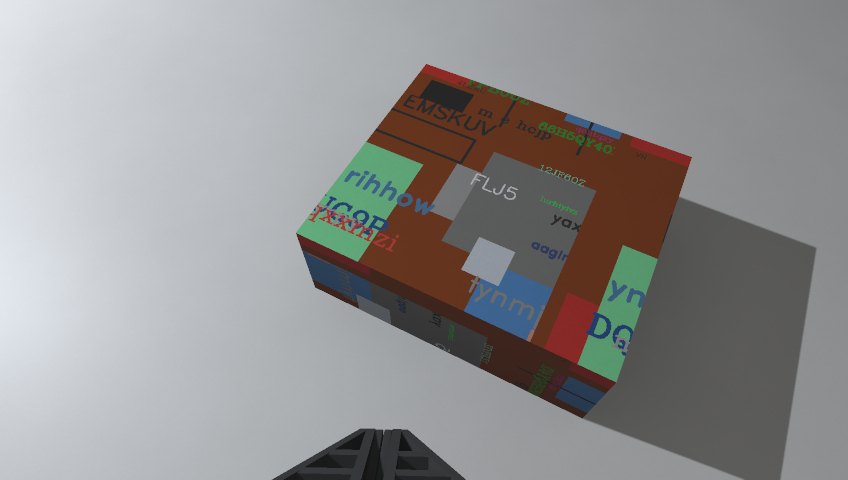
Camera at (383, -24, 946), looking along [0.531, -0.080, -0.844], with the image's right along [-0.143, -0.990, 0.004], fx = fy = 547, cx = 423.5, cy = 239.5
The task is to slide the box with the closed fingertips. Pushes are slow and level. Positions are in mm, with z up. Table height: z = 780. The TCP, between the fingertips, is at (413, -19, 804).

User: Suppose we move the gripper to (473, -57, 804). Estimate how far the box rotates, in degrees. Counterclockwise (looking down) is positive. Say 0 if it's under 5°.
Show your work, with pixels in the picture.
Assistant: The push goes from (383, 448) to (485, 230).
In the picture, it goes mostly up.
The center of mass is at (496, 224). Projected to the push's height, it's at (499, 211).
The push's line passes through the center of mass.
Pushing up, through the center of mass, slides it with almost no turn.
Answer: 0
